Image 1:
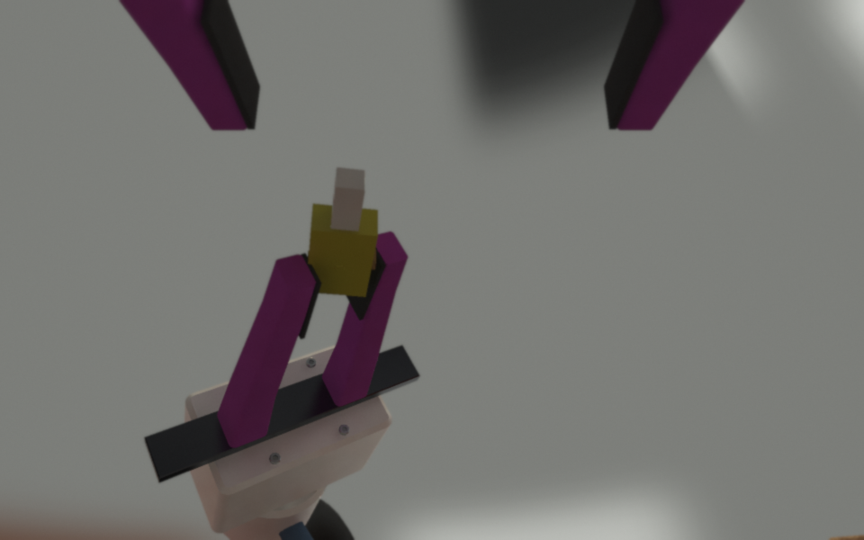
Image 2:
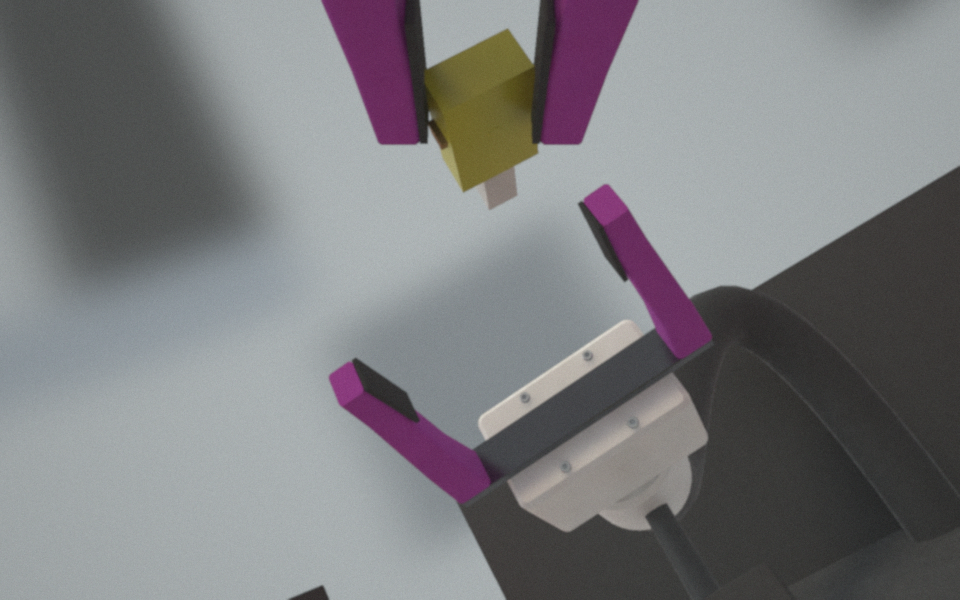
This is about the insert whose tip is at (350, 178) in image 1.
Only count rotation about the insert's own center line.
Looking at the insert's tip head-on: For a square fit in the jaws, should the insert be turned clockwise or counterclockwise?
counterclockwise
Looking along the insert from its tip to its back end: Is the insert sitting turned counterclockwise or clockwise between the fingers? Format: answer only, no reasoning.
clockwise
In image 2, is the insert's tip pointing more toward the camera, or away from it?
away
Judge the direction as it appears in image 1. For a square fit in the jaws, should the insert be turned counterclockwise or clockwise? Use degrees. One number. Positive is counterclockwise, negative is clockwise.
28
